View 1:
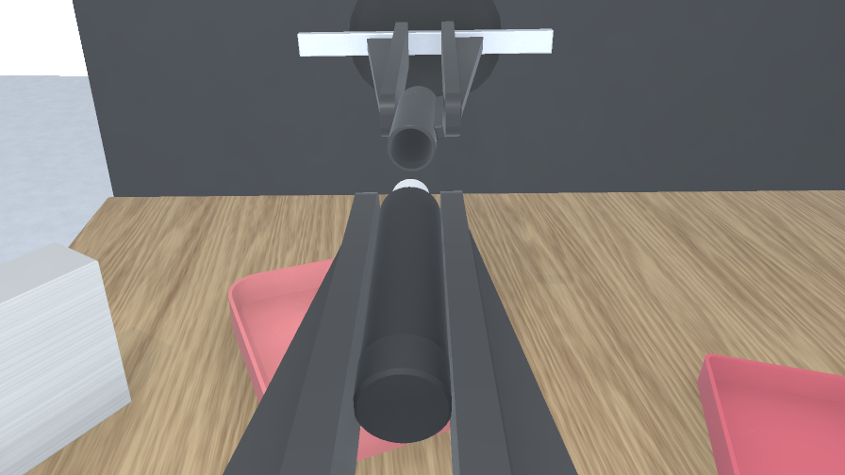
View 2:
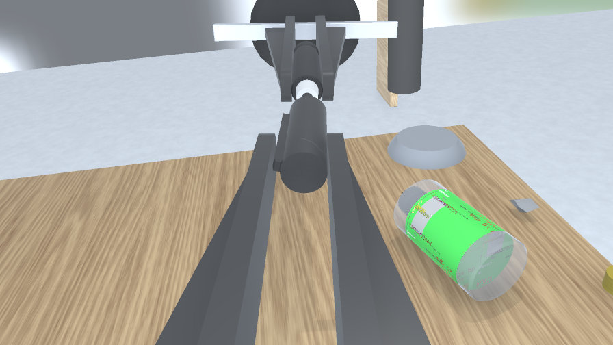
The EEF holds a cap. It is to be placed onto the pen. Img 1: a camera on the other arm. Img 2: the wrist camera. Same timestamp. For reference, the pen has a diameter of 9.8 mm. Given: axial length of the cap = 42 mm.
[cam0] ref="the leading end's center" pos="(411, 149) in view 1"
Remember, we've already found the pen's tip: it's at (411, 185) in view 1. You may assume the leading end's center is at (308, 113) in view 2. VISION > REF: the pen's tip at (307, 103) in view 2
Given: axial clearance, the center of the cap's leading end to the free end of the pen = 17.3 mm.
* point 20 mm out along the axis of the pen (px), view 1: (412, 156)
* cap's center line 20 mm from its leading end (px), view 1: (415, 126)
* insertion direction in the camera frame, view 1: [0.00, 0.48, -0.88]
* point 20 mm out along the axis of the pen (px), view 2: (307, 123)
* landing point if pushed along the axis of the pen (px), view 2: (307, 96)
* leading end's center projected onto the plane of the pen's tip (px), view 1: (410, 174)
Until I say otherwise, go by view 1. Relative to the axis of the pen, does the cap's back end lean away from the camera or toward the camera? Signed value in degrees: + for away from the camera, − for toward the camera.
+1.1
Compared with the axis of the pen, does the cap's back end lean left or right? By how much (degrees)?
2.4° right
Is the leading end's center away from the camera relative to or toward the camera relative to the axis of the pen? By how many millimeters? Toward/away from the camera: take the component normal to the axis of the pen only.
3.0 mm toward
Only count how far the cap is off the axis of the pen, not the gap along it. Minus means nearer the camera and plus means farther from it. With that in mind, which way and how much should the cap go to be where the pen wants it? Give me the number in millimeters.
+3.0 mm
